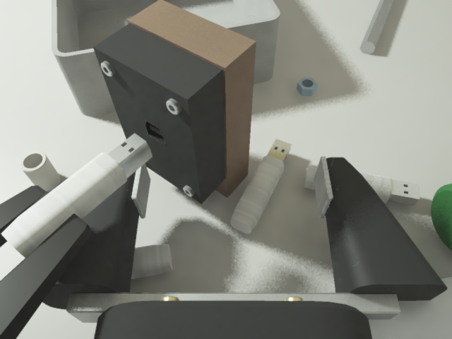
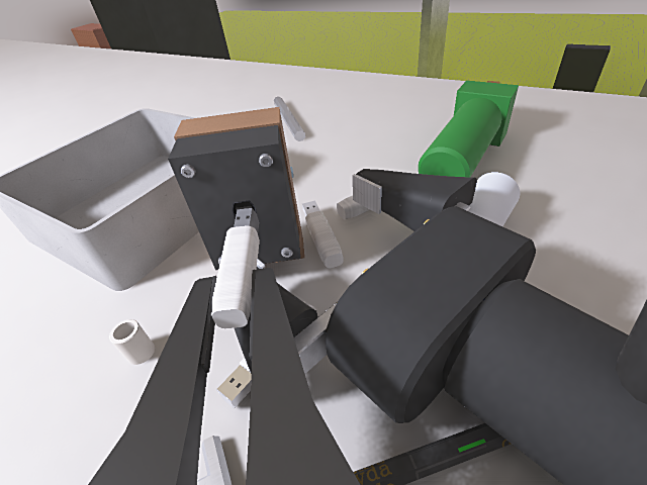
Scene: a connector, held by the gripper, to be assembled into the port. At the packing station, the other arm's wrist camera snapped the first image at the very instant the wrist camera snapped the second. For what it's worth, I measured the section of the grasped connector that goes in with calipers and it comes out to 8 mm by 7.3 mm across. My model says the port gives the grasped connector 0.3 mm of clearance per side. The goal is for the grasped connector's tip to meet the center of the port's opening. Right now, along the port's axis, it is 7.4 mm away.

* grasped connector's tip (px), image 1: (143, 143)
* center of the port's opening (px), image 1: (154, 132)
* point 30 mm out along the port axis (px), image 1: (88, 189)
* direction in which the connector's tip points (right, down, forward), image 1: [0.64, -0.63, 0.44]
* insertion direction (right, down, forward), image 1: [0.61, -0.65, 0.45]
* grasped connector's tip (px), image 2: (246, 216)
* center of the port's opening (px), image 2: (243, 210)
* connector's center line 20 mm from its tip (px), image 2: (241, 251)
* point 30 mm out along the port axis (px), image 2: (238, 262)
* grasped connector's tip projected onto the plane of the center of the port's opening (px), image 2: (247, 204)
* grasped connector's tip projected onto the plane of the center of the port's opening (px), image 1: (158, 130)
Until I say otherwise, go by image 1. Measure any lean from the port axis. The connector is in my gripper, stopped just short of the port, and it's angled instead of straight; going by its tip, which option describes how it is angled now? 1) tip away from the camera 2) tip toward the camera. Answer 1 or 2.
2
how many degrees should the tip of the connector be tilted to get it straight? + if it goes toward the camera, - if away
-1.6°
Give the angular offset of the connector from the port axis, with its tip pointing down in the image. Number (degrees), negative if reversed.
+2.0
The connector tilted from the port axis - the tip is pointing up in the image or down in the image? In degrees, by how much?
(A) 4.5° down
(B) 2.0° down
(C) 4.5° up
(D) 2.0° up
B
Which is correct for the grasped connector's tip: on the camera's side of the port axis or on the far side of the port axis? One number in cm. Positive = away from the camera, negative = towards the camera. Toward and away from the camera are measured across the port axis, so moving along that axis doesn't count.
-0.3
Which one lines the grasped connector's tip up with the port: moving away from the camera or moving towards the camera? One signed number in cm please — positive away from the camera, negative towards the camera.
+0.3
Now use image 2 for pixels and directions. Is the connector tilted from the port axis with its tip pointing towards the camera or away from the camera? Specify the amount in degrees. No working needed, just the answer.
0.9° towards
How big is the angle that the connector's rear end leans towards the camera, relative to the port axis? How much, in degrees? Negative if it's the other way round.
-0.9
